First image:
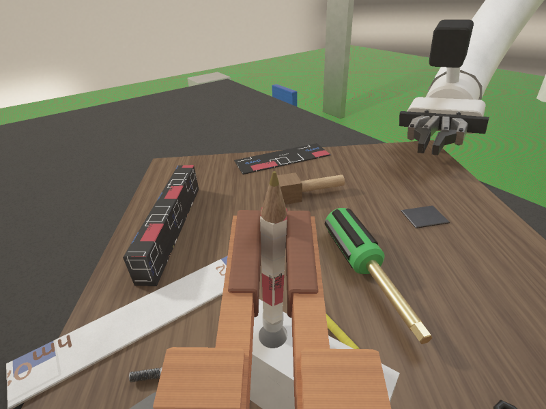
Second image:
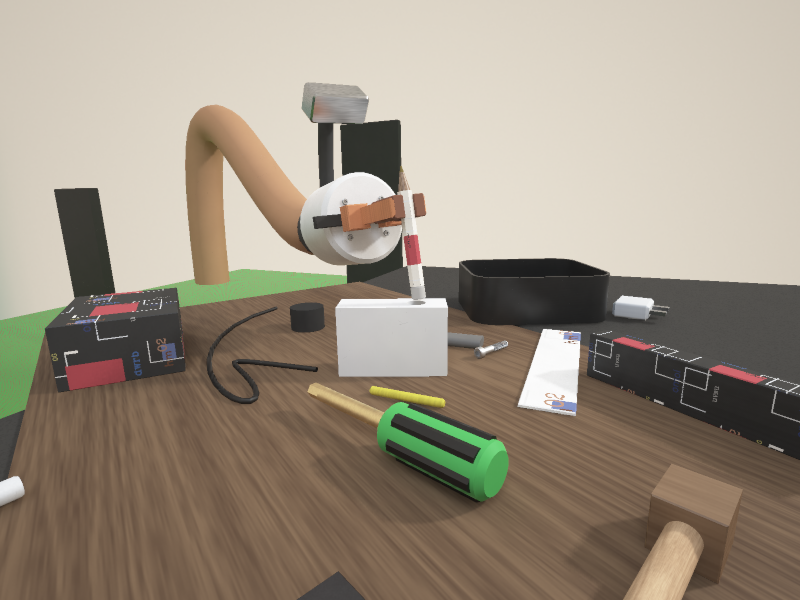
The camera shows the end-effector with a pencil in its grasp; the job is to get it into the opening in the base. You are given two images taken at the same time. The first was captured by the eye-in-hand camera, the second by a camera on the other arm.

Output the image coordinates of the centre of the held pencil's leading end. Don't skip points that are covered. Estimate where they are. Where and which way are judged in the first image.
(272,323)
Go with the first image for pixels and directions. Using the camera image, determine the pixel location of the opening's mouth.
(273,334)
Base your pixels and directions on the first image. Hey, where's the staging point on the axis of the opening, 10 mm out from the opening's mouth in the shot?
(272,322)
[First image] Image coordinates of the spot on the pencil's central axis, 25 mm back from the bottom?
(273,296)
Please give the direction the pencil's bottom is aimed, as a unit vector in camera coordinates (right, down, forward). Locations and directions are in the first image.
[0.00, 0.73, 0.69]
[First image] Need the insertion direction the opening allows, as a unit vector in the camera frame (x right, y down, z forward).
[0.04, 0.82, 0.57]
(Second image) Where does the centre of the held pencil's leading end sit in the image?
(419,298)
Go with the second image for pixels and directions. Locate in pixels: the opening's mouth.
(416,302)
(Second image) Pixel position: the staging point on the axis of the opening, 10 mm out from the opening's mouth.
(416,289)
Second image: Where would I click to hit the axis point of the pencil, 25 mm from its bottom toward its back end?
(414,264)
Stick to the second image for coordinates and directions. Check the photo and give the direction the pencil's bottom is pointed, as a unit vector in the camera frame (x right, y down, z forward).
[0.14, 0.98, 0.12]
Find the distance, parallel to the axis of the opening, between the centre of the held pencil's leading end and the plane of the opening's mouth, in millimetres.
3.7 mm
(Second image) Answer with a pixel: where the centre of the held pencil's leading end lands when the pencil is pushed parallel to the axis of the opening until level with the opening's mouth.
(419,303)
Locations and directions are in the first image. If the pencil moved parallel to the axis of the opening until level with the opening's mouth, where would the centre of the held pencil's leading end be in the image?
(273,327)
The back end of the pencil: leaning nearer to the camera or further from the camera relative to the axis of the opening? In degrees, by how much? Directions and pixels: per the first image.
9° nearer
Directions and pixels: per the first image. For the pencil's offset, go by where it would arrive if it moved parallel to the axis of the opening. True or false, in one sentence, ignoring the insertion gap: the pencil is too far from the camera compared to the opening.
True, it is too far from the camera.
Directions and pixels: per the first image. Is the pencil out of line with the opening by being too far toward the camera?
No
